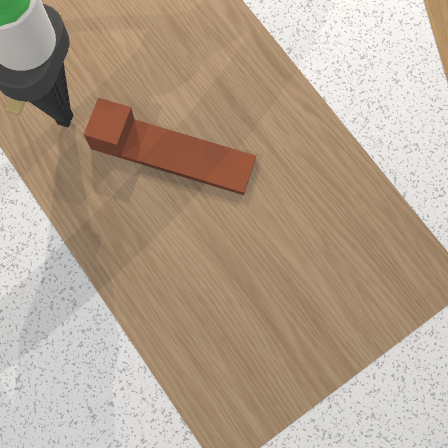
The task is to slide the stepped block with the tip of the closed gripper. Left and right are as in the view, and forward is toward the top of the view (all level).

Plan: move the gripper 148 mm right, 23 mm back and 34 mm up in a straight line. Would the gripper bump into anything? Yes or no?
Yes
